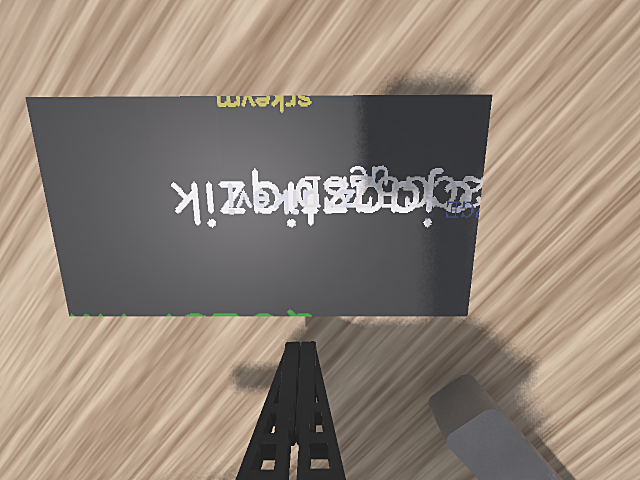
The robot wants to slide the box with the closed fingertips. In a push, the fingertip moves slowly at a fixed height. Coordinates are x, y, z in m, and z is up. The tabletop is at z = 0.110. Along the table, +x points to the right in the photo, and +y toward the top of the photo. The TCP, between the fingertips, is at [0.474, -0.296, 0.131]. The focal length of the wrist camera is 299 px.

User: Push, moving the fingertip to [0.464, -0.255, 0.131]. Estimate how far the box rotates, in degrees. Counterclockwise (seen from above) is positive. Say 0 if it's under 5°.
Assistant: 0

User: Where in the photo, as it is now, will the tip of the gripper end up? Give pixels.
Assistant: [271, 239]

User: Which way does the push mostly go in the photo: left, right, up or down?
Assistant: up

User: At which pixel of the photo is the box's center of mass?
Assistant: [270, 209]
